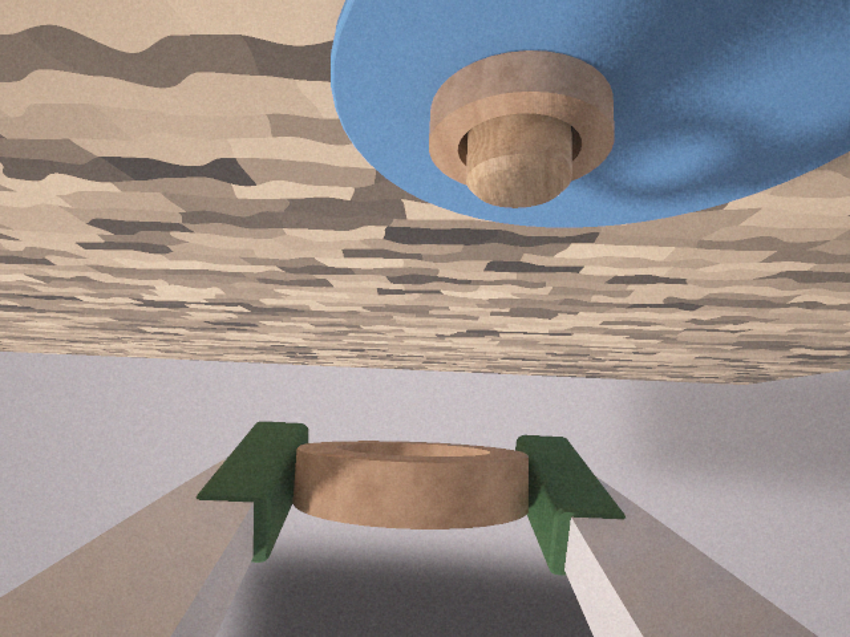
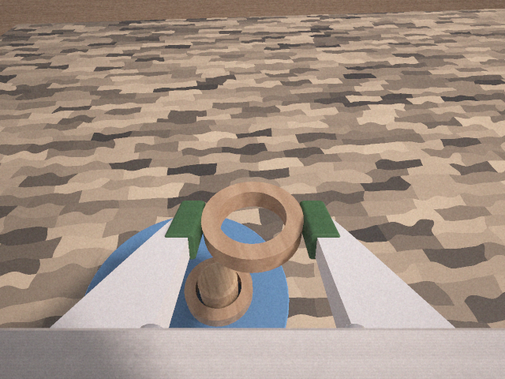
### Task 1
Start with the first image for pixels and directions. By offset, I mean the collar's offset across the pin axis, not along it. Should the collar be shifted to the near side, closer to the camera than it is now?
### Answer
No

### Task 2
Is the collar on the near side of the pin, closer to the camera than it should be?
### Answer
Yes

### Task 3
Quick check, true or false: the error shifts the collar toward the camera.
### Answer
True

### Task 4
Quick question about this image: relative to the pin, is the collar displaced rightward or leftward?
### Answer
It's displaced leftward.

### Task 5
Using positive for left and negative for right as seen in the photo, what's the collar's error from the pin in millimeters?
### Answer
+19.7 mm

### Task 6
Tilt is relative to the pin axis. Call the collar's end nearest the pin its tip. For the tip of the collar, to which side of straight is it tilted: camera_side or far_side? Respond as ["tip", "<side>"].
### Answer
["tip", "camera_side"]

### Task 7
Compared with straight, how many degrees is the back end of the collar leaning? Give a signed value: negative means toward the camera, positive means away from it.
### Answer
+2°

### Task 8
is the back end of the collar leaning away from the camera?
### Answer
yes
